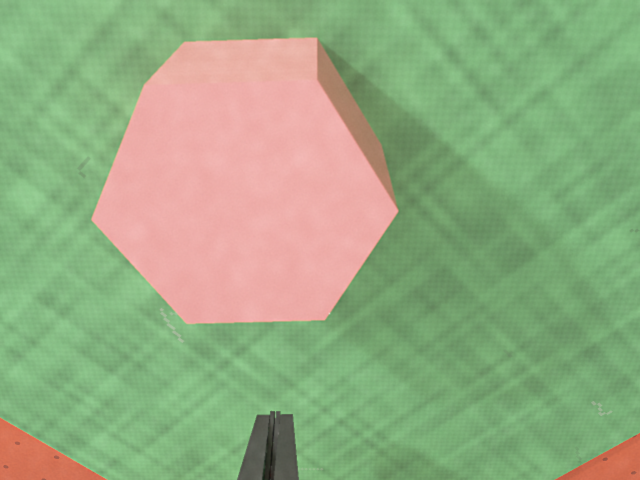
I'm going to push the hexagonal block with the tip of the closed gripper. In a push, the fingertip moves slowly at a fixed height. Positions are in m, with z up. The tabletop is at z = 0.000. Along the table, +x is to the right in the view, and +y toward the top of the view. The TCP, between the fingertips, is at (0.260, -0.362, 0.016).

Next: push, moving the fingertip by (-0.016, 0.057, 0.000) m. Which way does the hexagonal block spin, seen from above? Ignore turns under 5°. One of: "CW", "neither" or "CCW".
CW
